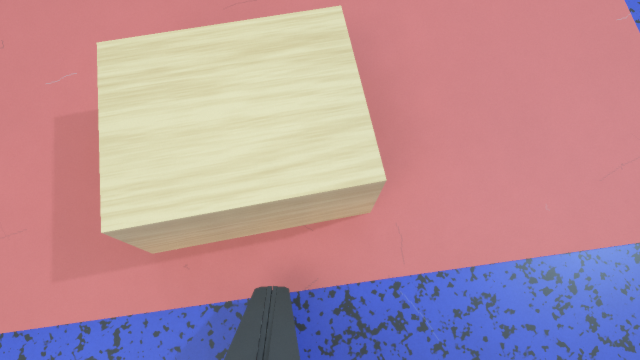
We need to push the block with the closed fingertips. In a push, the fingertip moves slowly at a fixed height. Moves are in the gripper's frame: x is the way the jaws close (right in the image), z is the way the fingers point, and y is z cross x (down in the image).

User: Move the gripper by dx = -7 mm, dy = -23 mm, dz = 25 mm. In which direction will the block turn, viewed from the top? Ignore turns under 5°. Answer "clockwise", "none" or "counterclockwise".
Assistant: none

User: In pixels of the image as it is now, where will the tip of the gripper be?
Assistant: (251, 173)

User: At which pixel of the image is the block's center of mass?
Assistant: (243, 133)

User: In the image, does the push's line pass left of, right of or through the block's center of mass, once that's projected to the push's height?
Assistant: Through it
